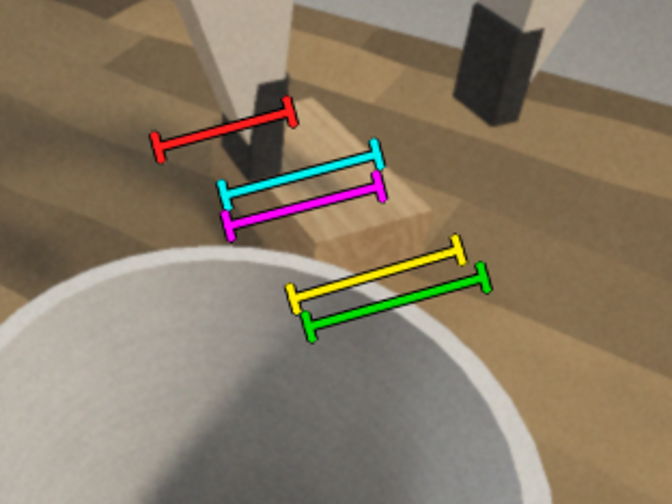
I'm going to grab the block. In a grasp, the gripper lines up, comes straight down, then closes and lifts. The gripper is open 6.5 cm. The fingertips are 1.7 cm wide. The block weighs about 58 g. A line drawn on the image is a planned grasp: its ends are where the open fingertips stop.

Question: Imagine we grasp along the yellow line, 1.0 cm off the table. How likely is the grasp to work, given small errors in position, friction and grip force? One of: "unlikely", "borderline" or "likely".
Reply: likely
